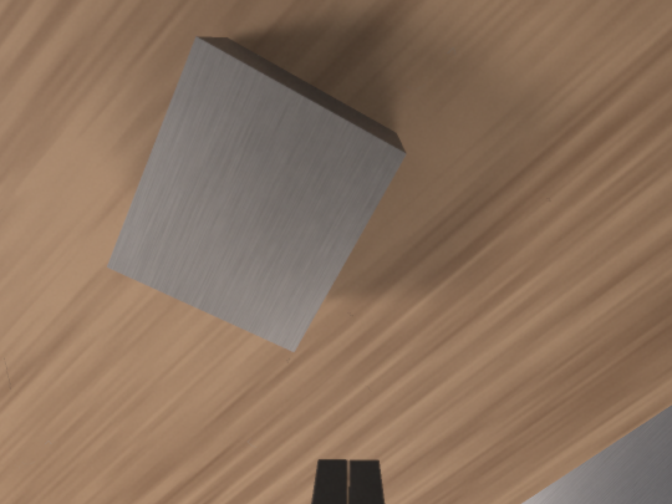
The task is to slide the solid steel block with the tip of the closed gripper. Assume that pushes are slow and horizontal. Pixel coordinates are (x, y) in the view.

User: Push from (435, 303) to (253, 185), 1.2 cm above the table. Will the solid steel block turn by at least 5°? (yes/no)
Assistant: no
